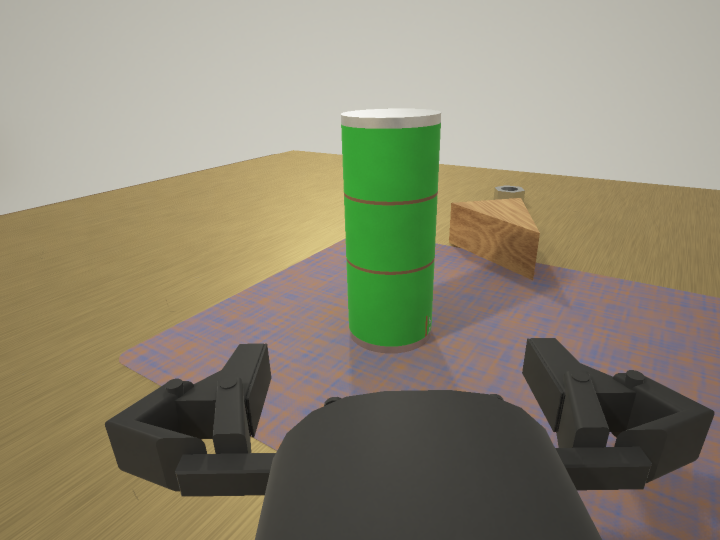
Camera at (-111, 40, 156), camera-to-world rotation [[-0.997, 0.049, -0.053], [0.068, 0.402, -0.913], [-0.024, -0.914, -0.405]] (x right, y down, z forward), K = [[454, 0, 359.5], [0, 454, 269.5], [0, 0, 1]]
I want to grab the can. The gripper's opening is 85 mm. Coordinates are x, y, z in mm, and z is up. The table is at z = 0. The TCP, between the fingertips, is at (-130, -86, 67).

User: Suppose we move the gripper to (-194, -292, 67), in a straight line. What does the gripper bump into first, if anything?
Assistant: The can

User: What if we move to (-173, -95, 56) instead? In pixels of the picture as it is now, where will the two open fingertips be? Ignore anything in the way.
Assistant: (393, 363) and (625, 359)

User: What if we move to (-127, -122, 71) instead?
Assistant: (271, 299) and (482, 295)

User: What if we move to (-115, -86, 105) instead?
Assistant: (205, 256) and (491, 250)

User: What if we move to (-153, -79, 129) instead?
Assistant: (328, 179) and (645, 171)

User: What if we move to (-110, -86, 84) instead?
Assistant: (201, 319) and (470, 314)

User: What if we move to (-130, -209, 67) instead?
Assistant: (293, 237) and (439, 233)

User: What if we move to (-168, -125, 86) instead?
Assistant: (372, 258) and (585, 253)

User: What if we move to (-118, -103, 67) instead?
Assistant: (243, 334) and (473, 329)
